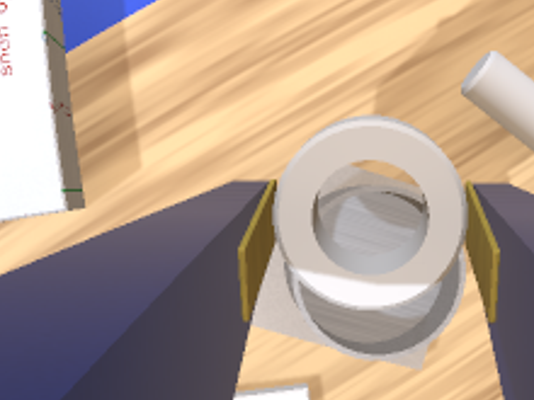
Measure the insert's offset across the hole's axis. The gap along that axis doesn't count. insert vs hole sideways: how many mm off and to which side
4.6 mm, left
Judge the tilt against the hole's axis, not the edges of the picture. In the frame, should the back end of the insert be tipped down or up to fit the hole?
up
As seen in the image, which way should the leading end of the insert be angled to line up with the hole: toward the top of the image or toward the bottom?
bottom
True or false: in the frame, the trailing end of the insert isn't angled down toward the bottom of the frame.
False
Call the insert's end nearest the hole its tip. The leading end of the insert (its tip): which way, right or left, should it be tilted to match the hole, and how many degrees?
Left, 10°
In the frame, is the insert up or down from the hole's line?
It's up from the line in the frame.
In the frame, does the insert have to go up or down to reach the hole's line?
It has to go down in the frame.
